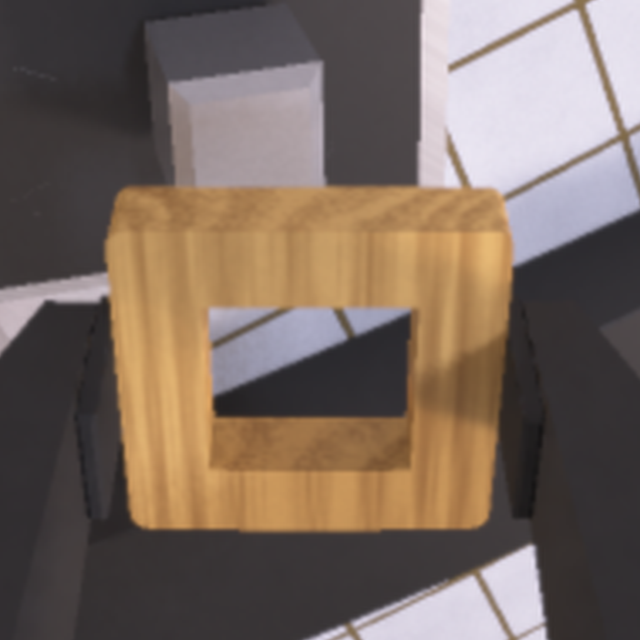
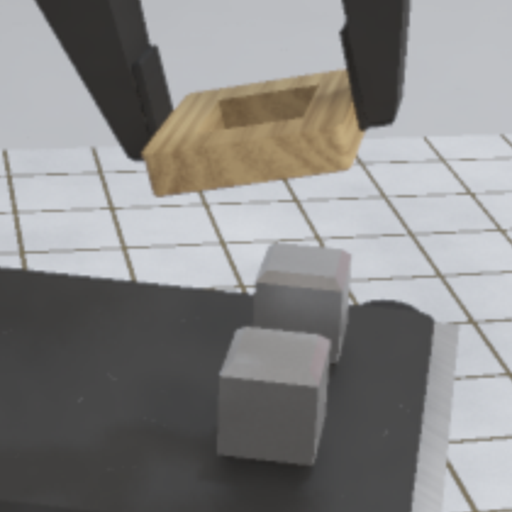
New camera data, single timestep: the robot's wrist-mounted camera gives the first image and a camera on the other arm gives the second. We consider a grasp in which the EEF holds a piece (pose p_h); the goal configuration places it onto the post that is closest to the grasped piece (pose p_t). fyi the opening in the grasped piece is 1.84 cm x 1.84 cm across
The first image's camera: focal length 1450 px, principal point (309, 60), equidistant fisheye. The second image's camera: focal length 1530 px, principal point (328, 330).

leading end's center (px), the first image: (309, 341)
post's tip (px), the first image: (252, 149)
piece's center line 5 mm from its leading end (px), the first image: (309, 375)
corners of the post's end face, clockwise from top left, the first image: (189, 105), (309, 87), (312, 190), (197, 209)
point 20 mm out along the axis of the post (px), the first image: (297, 244)
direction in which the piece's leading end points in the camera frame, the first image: [0.00, -0.44, 0.90]
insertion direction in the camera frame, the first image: [-0.26, -0.44, 0.86]
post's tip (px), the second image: (276, 348)
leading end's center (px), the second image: (268, 150)
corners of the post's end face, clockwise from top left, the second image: (245, 326), (319, 334), (309, 370), (232, 361)
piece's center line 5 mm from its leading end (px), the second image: (262, 122)
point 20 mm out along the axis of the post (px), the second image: (281, 247)
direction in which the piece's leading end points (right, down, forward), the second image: [0.20, 0.89, 0.41]
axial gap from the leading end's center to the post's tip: 37.3 mm
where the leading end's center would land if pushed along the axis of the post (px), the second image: (259, 343)
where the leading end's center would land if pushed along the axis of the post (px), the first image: (224, 145)

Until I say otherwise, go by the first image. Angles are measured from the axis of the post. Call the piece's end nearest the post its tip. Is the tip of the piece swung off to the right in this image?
Yes.

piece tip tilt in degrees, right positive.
14

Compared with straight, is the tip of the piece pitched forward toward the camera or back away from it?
The tip is pitched back away from the camera.

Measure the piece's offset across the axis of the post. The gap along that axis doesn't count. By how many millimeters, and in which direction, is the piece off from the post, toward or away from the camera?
2.1 mm toward the camera

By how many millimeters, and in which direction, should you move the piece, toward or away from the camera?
2.1 mm away from the camera

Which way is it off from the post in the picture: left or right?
Left

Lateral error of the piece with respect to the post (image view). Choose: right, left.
Left
